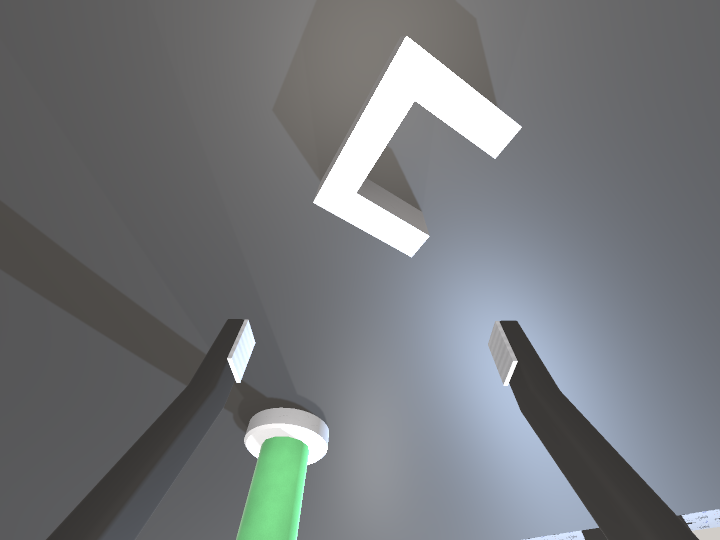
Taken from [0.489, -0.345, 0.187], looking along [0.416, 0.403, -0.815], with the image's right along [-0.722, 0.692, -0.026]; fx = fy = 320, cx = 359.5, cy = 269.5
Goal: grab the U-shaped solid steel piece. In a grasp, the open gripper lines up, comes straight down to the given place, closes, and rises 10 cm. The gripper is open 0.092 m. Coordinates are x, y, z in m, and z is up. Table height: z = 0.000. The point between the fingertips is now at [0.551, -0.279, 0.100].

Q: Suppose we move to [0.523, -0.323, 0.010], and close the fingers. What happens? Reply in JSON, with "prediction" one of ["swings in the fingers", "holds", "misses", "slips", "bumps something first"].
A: {"prediction": "bumps something first"}
